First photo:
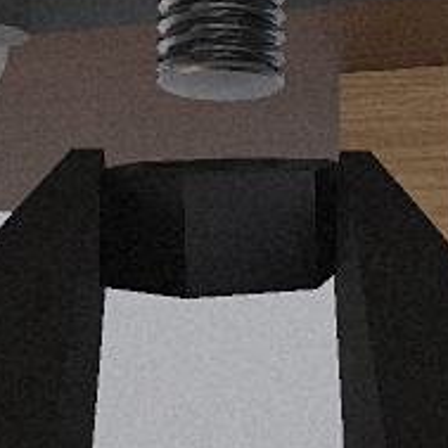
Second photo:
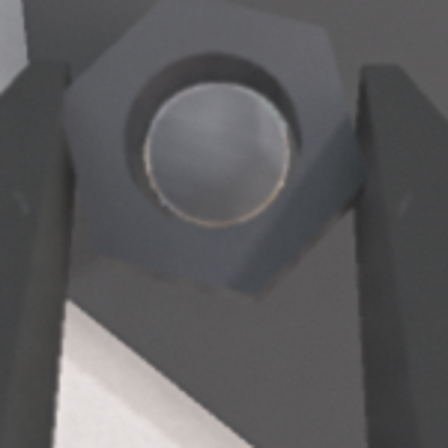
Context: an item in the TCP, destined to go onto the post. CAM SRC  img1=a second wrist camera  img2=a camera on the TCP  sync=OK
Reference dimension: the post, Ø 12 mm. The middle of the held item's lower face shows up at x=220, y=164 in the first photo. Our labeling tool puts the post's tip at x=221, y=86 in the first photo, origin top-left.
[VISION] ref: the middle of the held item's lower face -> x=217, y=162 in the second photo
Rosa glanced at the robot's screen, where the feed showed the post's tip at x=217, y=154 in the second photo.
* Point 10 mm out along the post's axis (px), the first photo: x=219, y=195
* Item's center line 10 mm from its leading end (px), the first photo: x=222, y=276
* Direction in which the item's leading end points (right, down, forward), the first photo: [-0.02, -1.00, -0.04]
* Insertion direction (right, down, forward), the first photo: [0.00, -0.98, 0.20]
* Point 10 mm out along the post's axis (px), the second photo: x=217, y=165
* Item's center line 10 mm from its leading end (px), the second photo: x=212, y=139
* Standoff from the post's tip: 7 mm
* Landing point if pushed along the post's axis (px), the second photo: x=217, y=155
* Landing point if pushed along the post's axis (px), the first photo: x=221, y=85

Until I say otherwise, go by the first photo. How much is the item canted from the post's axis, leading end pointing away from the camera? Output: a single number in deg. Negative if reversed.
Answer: -14

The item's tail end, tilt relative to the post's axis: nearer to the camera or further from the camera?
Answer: Further
